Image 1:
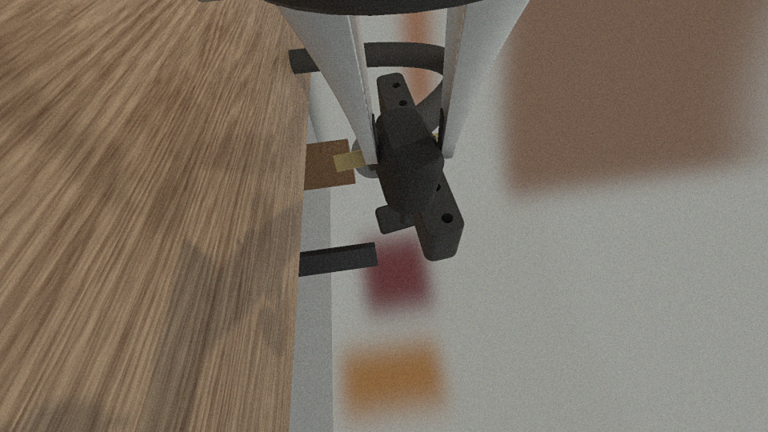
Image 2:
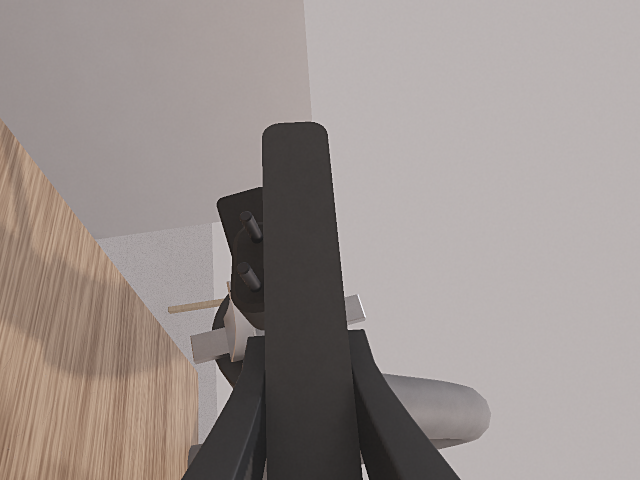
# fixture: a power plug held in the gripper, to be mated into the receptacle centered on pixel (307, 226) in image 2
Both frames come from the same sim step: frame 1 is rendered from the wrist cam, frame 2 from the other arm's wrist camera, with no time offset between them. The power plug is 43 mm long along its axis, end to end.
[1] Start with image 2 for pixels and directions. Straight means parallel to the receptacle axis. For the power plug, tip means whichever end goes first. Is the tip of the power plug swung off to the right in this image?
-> No.

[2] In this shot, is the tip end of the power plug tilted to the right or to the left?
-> It's tilted to the left.

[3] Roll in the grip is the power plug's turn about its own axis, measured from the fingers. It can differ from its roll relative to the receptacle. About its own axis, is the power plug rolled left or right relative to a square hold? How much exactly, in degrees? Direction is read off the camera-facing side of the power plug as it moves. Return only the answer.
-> Left, 14°

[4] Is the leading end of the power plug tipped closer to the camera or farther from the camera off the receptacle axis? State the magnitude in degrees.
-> 0°

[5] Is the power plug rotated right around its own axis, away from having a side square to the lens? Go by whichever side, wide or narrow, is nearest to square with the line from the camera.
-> No
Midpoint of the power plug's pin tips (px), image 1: [398, 204]
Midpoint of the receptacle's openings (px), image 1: [441, 202]
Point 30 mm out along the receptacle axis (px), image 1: [446, 160]
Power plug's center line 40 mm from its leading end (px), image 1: [408, 142]
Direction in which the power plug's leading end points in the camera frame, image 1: [-0.05, 0.53, 0.85]
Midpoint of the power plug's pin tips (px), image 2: [244, 241]
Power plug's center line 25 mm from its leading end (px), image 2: [262, 271]
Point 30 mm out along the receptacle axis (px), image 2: [308, 267]
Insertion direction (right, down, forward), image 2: [0.01, -0.49, -0.87]
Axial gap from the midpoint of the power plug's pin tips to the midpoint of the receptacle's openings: 0.003 m
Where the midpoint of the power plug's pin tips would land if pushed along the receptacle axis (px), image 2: [242, 236]
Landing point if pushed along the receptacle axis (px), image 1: [398, 207]
